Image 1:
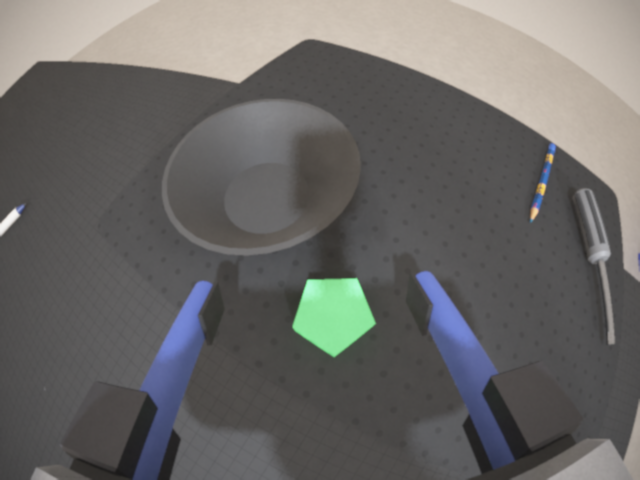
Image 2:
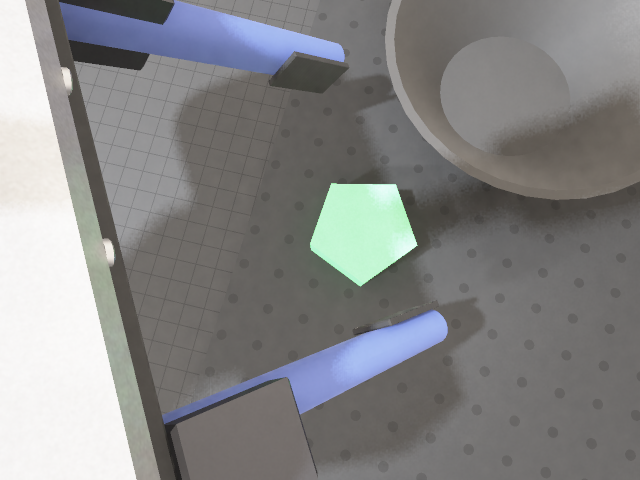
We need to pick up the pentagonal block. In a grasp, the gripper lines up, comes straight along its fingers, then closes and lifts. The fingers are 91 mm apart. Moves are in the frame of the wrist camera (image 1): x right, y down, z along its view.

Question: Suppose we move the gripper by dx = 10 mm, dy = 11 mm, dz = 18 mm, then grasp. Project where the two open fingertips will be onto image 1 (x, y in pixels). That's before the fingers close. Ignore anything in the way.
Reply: (250, 308) and (414, 300)

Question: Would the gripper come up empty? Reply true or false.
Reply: false
